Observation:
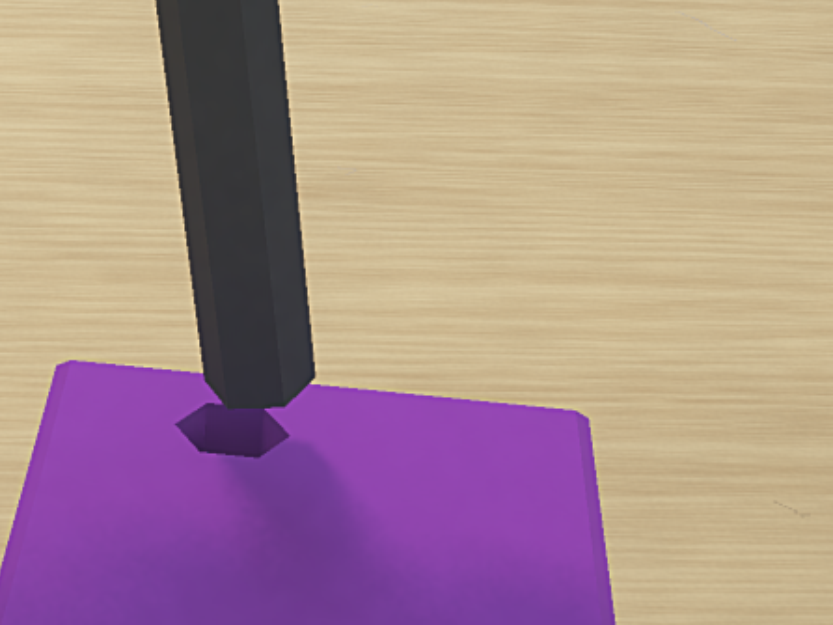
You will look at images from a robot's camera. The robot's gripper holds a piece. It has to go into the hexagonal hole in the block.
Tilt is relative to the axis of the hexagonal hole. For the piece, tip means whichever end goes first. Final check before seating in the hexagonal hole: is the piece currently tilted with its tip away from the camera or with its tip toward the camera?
It is tilted with its tip 8.1° away from the camera.
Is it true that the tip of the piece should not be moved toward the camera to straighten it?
No
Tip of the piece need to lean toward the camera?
Yes
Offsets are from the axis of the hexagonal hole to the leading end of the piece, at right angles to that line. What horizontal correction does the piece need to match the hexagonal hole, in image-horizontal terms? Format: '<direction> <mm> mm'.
left 2 mm
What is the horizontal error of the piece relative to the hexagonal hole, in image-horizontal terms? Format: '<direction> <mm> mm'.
right 2 mm
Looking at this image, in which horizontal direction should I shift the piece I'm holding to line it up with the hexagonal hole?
To the left.
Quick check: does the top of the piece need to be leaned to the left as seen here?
No.
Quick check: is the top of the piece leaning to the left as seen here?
Yes.
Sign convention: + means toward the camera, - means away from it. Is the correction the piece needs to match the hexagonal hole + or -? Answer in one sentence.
The correction is -.
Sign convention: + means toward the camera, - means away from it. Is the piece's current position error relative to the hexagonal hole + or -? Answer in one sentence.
The error is +.
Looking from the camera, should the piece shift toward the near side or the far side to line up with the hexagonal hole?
Far side
